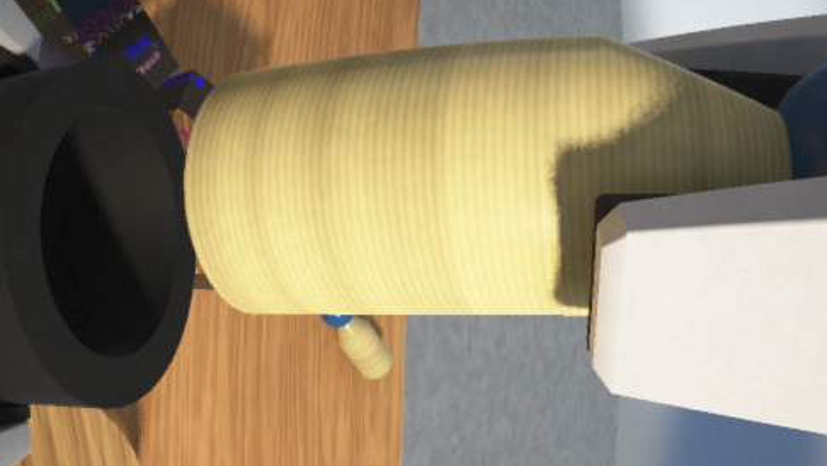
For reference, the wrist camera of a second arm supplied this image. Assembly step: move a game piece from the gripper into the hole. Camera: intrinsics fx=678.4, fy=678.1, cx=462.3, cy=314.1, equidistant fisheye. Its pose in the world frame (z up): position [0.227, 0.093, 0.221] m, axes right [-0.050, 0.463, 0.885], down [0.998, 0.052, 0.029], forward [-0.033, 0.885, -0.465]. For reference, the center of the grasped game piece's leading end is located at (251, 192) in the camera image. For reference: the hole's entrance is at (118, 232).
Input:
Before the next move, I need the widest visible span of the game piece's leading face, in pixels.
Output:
227

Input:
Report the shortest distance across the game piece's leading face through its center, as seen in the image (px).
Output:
118

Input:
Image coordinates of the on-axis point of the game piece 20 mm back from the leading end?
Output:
(497, 177)

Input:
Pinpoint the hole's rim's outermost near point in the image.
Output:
(40, 242)

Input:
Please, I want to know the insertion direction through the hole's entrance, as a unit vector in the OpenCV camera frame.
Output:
[-1.00, 0.01, 0.09]

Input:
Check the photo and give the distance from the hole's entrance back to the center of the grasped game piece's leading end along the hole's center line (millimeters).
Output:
12.7

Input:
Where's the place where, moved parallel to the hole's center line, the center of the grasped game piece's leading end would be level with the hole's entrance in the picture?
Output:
(120, 203)

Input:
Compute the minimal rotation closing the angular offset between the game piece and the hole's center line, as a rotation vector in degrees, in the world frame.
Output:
[-9, -1, 0]

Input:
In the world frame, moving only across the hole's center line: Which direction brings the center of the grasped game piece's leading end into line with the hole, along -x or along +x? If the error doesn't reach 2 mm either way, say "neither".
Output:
+x

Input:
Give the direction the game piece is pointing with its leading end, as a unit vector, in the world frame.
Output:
[0.04, -0.24, -0.97]

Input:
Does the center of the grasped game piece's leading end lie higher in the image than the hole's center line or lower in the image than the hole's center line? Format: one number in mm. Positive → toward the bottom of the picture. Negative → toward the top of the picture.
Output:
-2.4

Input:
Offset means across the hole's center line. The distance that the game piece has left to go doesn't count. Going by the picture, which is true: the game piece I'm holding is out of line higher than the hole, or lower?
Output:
higher

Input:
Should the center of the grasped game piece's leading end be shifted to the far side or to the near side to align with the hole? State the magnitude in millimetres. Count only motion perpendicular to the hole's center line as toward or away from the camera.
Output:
0.6 mm to the near side

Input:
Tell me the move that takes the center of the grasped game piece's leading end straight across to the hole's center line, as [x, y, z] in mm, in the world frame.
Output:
[2.5, 0.0, 0.2]

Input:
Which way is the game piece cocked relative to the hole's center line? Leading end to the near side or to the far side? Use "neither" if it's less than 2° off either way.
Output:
far side

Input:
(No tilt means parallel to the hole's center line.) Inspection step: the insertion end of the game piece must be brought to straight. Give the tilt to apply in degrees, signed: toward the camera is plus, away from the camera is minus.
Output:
9°
